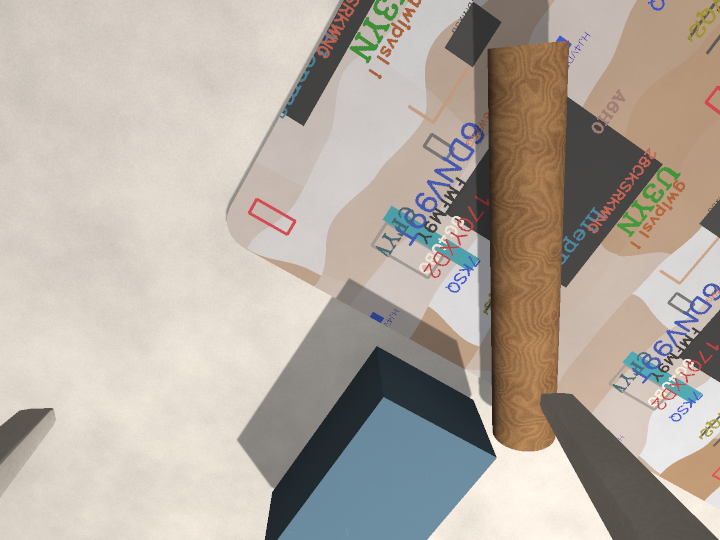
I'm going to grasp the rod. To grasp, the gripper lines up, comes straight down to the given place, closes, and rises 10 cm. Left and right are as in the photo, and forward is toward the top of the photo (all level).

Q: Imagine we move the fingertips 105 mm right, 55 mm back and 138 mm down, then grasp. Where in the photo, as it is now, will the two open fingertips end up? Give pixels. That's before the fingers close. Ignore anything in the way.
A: (430, 340) and (643, 335)

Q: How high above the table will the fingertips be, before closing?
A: 19 mm

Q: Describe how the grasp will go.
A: It's held firmly, and lifts cleanly.
